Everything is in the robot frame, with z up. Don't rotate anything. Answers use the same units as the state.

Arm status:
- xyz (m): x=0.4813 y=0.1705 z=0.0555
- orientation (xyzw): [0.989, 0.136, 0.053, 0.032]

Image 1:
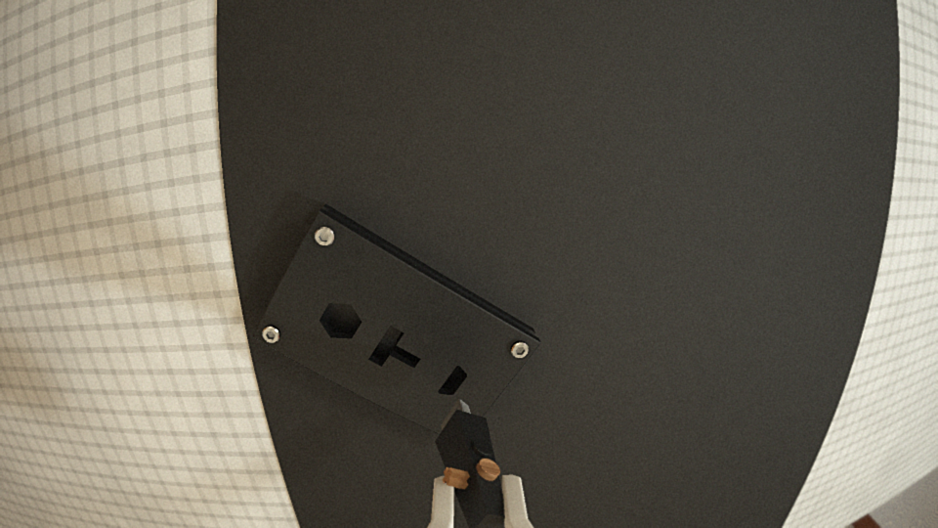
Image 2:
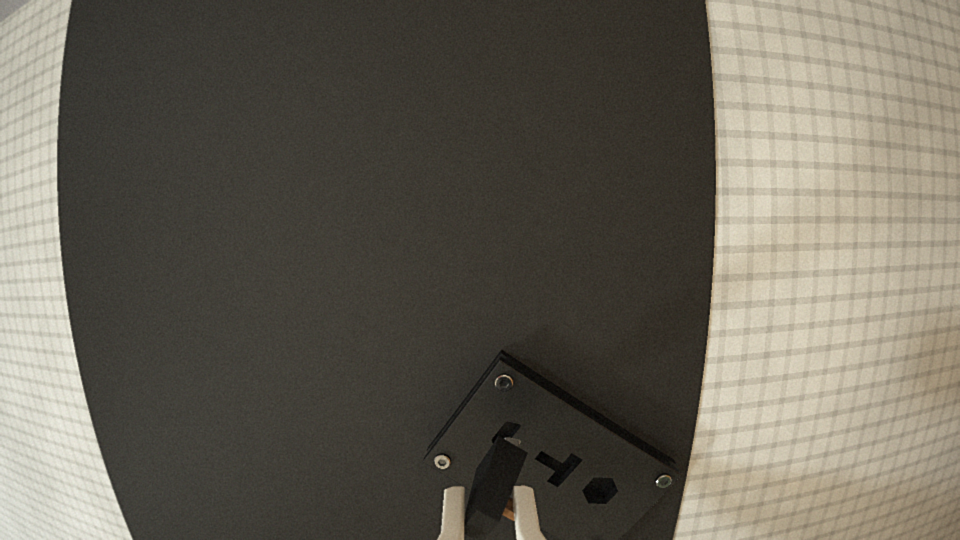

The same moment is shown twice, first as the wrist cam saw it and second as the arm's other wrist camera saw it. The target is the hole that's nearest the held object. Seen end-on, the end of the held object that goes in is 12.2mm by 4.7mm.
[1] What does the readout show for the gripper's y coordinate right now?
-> 0.1705
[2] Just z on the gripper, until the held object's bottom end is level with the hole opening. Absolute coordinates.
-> x=0.4813 y=0.1705 z=0.0404
